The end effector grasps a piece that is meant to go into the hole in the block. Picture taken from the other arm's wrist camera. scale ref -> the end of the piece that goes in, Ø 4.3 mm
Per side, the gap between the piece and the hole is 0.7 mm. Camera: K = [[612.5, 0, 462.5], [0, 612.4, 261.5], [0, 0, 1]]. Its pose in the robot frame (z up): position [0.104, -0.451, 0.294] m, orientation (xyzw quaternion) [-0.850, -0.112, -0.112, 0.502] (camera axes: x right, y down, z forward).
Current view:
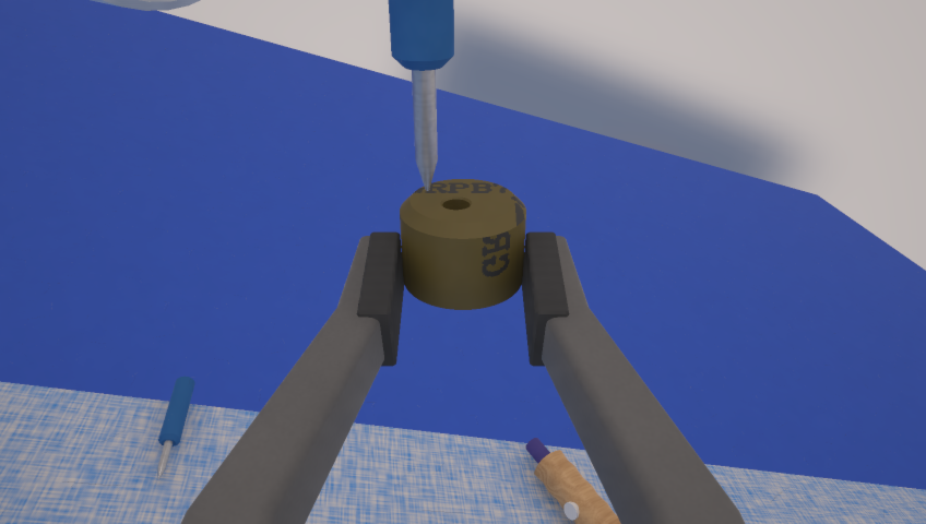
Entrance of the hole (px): (456, 203)
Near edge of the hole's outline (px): (456, 209)
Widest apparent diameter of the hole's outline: 27 px
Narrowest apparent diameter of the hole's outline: 12 px
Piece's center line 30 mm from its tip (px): (422, 30)
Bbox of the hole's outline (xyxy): [442, 197, 469, 209]
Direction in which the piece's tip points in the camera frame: [0.00, 0.86, 0.50]
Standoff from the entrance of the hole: 5 mm
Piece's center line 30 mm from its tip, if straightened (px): (422, 30)

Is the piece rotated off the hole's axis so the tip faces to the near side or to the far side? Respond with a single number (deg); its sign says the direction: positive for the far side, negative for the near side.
0

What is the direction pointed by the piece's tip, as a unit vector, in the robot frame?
[0.30, 0.03, -0.95]

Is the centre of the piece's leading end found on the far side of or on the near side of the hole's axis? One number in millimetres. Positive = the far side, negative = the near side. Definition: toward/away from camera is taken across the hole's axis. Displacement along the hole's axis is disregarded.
-5

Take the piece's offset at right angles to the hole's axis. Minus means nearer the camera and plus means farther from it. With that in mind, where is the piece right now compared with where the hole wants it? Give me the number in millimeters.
-5 mm

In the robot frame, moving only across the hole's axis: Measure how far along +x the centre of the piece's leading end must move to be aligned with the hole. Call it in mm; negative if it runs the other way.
5

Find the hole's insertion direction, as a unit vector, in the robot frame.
[0.30, 0.04, -0.95]

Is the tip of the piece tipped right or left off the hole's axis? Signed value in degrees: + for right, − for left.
0
